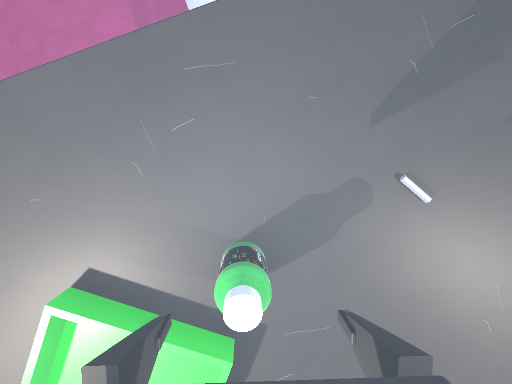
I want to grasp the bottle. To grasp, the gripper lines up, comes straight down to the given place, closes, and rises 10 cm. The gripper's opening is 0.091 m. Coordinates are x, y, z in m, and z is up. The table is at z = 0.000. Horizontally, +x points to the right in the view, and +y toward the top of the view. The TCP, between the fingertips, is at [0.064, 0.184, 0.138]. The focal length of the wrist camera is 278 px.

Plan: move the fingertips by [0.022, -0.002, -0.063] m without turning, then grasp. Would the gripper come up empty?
Yes
